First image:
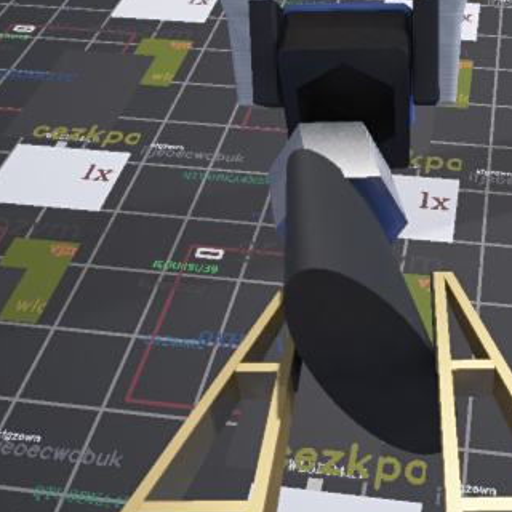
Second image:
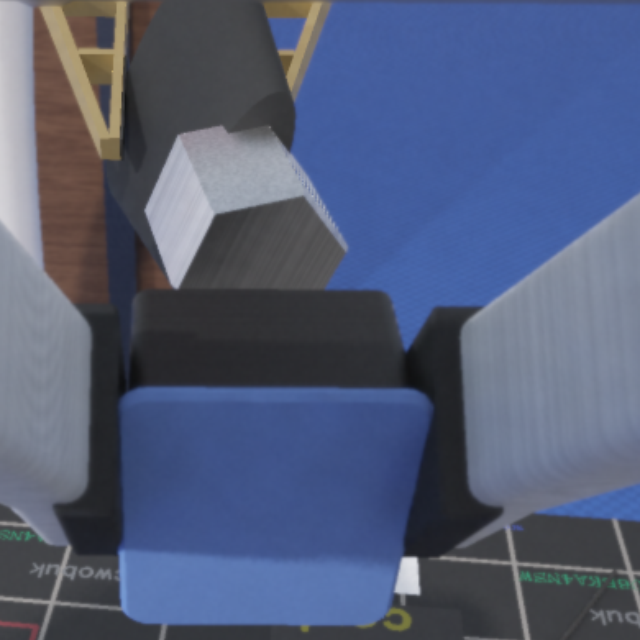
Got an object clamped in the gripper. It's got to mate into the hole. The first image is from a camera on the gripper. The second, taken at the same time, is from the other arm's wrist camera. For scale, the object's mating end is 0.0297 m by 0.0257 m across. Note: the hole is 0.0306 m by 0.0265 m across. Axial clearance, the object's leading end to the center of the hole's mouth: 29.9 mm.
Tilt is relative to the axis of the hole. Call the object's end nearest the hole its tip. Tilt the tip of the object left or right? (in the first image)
Right

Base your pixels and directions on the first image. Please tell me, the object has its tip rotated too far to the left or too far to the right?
Too far to the left.

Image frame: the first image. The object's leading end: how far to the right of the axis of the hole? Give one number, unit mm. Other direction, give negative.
-3.2

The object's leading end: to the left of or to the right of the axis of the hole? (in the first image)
Left

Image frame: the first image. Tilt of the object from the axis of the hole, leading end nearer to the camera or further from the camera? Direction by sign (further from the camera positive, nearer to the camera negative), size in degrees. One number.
4

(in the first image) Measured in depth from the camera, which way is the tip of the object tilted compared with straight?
Away from the camera

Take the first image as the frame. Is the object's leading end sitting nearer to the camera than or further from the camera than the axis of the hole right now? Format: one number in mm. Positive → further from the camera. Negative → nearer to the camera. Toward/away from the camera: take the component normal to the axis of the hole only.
-2.6

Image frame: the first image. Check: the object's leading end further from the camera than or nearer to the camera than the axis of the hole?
Nearer

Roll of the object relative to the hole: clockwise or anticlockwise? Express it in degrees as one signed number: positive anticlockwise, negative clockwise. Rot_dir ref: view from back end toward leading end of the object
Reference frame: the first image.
23

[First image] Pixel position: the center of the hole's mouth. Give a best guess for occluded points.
(347, 113)

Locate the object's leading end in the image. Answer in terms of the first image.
(328, 166)

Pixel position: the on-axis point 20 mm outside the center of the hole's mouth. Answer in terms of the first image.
(342, 154)

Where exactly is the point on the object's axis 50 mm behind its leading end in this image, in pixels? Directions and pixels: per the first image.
(362, 303)

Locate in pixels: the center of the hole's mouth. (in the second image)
(254, 402)

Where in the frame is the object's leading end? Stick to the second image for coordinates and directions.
(262, 270)

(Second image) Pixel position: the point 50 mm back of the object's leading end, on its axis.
(194, 124)

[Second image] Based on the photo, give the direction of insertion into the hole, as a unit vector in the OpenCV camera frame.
[-0.01, 0.70, -0.71]

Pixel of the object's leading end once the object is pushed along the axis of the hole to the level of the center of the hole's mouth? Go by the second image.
(274, 385)

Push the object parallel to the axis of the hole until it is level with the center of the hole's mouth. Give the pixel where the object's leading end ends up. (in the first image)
(336, 103)

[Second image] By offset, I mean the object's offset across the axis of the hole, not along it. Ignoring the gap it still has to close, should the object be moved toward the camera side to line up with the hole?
No
